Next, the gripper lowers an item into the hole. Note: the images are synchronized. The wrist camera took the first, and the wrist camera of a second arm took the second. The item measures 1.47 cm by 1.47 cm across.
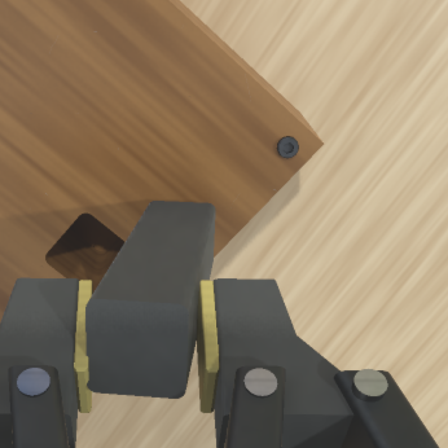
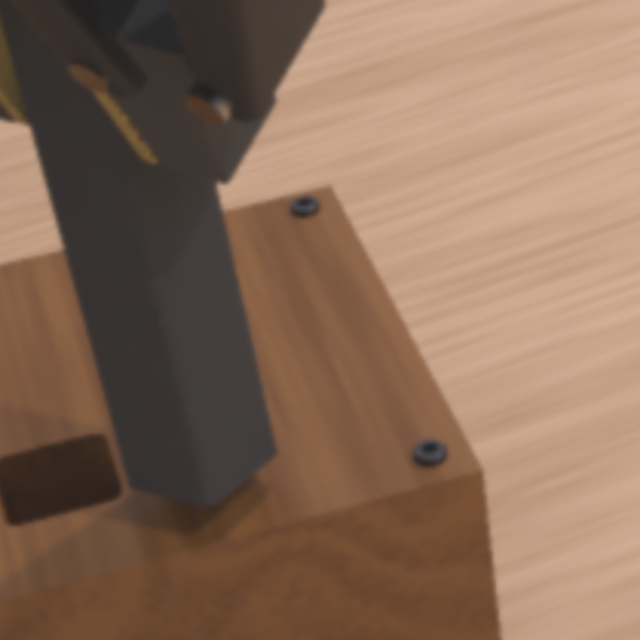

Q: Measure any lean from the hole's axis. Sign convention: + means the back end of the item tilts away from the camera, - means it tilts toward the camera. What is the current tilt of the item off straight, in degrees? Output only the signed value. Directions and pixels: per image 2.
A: +9
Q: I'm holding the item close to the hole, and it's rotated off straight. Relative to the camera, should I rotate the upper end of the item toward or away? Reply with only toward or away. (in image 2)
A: toward
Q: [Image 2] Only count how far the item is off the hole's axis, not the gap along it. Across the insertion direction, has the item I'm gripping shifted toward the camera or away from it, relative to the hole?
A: It has shifted toward the camera.
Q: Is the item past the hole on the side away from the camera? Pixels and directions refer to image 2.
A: No
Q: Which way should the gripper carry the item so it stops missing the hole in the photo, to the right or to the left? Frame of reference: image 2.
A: It should carry it to the left.
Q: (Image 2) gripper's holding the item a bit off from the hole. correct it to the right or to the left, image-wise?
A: to the left
